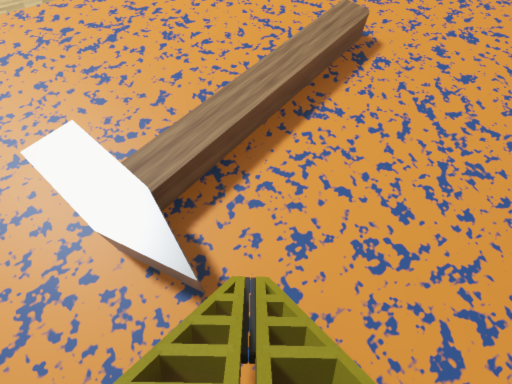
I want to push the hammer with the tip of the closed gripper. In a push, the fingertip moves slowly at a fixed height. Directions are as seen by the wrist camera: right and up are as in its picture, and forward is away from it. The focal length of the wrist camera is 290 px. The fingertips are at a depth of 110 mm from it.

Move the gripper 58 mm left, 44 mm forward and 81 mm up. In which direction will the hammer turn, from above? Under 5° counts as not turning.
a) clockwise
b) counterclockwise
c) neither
b

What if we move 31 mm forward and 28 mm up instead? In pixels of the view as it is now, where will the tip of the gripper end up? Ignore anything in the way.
[251, 203]
